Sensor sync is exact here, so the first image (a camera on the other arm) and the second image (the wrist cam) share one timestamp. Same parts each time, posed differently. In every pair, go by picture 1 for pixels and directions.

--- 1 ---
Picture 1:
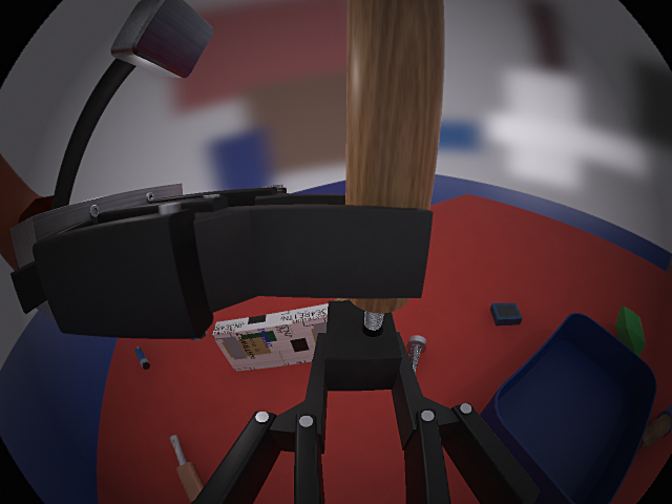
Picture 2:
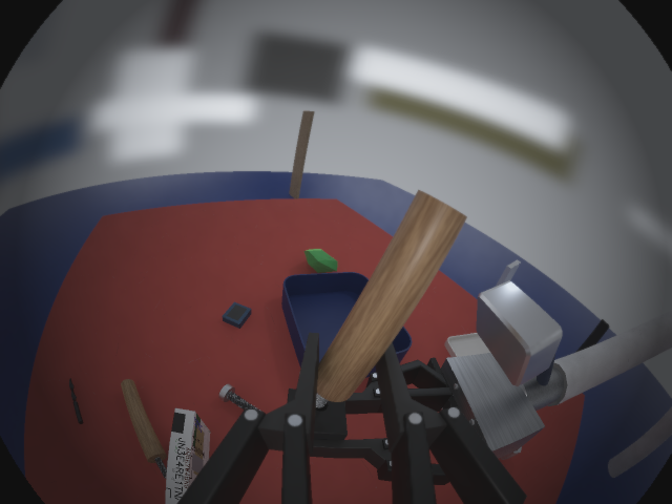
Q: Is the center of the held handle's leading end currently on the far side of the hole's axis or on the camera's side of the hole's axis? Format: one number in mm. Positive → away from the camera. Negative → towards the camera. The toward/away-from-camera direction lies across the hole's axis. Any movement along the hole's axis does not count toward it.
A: 1.6
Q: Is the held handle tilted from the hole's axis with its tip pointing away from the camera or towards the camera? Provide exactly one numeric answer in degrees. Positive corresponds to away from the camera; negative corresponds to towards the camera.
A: 11
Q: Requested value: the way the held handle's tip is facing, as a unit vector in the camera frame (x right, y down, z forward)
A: [0.02, 0.76, 0.65]

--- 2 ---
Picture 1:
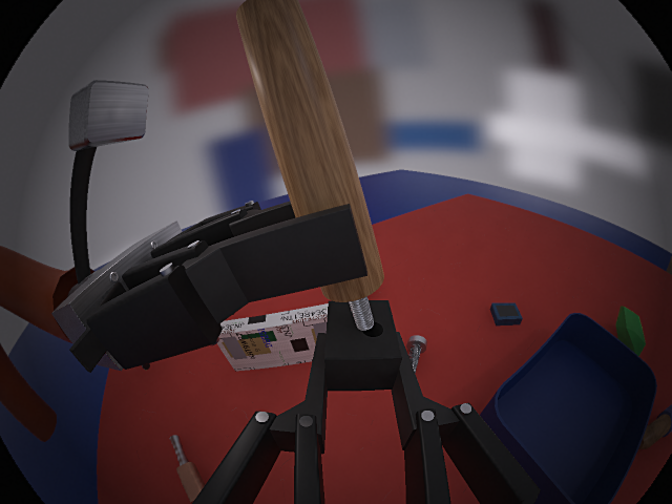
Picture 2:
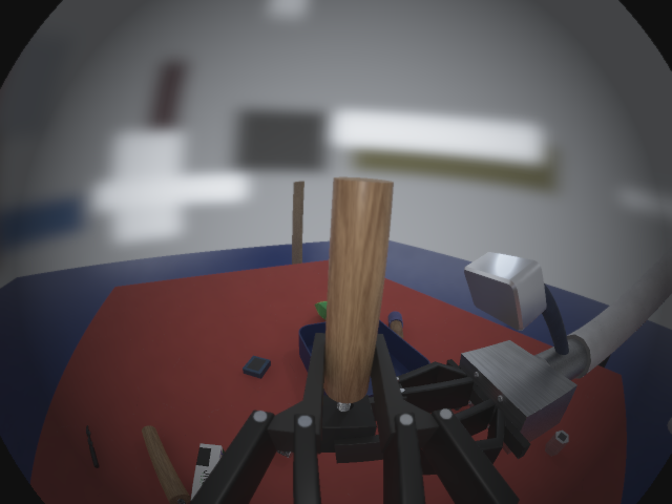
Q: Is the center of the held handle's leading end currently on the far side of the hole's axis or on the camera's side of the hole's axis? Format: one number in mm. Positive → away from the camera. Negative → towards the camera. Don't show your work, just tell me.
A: 1.3
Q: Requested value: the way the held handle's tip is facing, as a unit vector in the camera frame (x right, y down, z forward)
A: [0.27, 0.85, 0.46]
